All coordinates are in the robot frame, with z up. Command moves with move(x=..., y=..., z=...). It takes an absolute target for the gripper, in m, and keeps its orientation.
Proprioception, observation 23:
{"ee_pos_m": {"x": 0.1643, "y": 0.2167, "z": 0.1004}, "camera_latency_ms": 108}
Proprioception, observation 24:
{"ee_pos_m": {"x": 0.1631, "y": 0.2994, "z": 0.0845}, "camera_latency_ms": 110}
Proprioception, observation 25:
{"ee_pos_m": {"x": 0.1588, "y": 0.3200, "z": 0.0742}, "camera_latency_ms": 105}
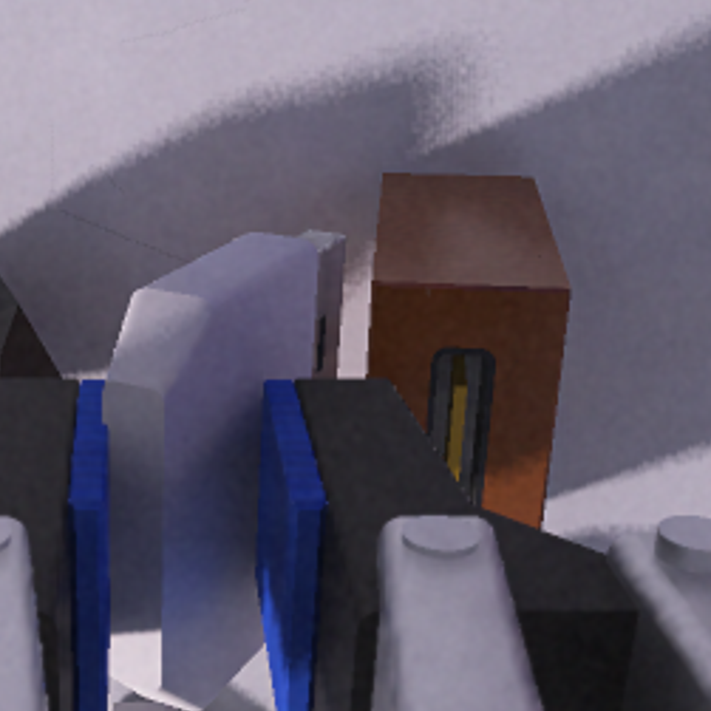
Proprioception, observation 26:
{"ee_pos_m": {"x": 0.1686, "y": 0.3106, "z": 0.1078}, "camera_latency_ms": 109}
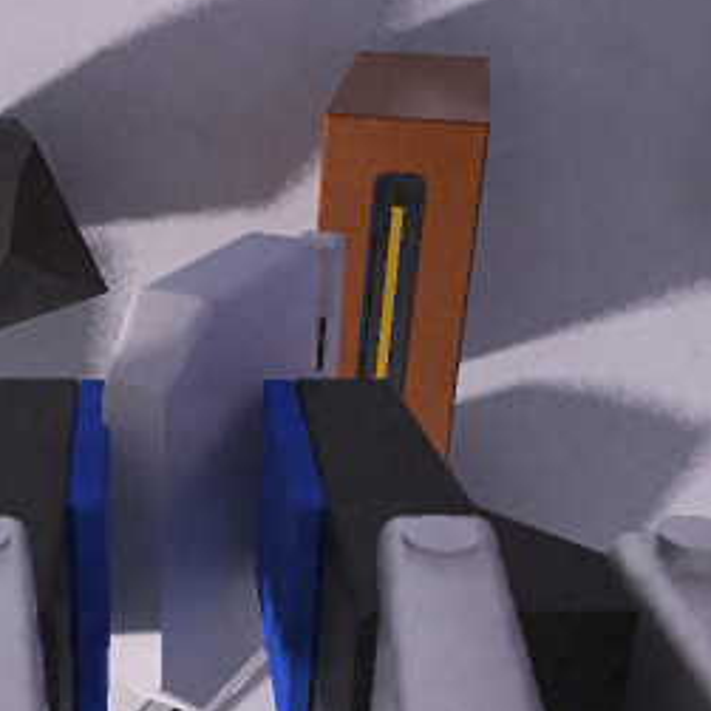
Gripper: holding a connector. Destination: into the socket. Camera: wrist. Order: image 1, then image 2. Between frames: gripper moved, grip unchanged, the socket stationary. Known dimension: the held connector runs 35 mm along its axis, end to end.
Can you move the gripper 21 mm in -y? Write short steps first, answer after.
Now at {"x": 0.1686, "y": 0.3106, "z": 0.1078}
Move by {"x": 0.0000, "y": -0.0210, "z": 0.0000}
x: 0.1686 + 0.0000 = 0.1686
y: 0.3106 - 0.0210 = 0.2896
z: 0.1078 + 0.0000 = 0.1078
Answer: move(x=0.1686, y=0.2896, z=0.1078)
